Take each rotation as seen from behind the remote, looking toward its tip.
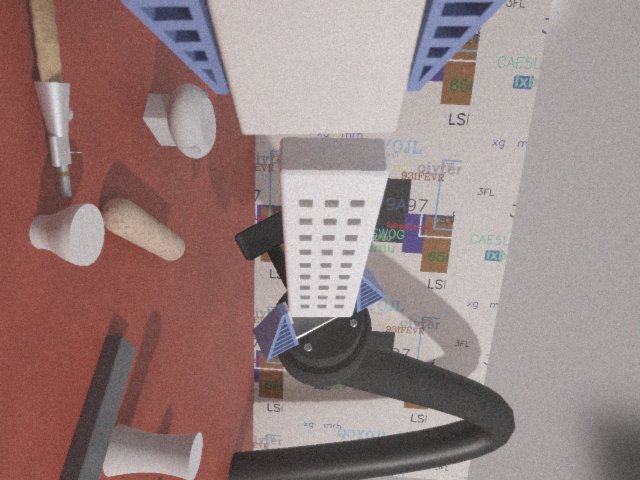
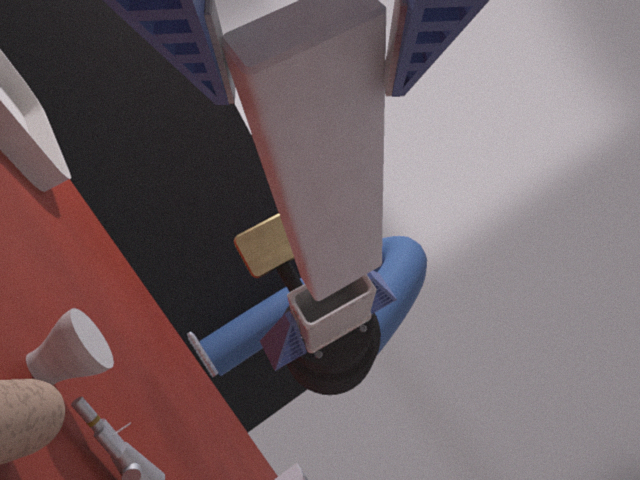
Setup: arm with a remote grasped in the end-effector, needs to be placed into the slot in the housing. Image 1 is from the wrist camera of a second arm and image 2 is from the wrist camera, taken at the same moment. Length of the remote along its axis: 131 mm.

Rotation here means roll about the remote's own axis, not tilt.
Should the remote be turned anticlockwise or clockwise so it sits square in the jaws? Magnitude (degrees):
clockwise, 27°
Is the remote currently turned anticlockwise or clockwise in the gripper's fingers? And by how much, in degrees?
anticlockwise, 27°
